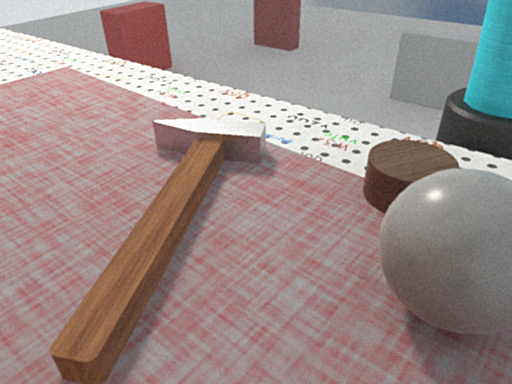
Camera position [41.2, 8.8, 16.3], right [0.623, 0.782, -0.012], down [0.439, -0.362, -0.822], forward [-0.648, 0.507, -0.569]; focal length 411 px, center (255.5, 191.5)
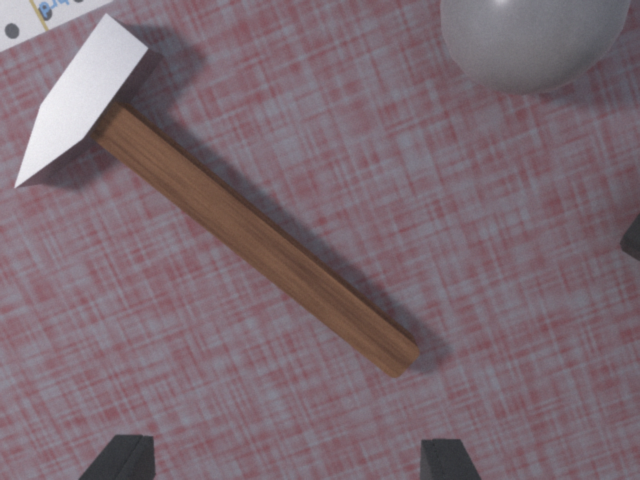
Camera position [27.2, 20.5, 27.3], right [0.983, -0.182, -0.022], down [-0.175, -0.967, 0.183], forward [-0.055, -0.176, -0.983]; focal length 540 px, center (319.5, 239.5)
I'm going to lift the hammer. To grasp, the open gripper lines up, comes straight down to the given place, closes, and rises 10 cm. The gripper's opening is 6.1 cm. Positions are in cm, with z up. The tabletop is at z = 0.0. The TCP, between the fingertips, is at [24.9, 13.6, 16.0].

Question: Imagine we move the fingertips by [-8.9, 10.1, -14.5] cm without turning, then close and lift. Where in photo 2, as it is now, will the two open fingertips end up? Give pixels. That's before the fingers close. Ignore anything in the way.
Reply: [21, 115] and [149, 115]

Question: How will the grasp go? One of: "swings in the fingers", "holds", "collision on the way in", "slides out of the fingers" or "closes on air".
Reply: holds

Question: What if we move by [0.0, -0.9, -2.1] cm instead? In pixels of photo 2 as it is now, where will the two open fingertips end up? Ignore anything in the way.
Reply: [188, 441] and [412, 444]

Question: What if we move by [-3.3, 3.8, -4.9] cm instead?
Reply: [73, 271] and [269, 273]

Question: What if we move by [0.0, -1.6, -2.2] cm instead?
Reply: [194, 459] and [415, 462]
